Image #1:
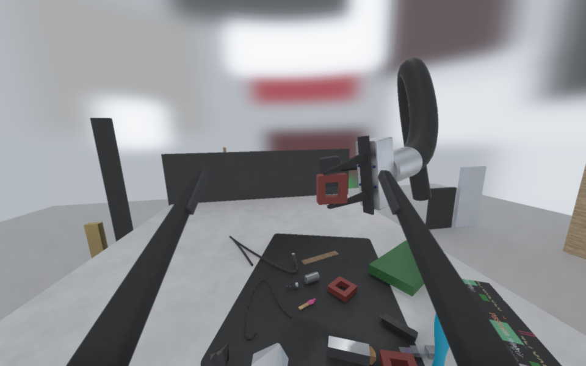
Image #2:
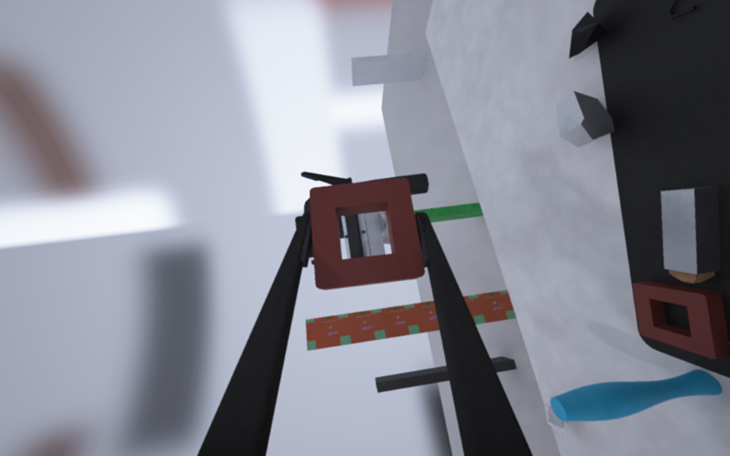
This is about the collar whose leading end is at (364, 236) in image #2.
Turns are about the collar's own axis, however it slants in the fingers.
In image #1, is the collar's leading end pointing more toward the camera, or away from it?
Toward

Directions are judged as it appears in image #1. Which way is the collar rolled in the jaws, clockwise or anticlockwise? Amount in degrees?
Clockwise, 7 deg
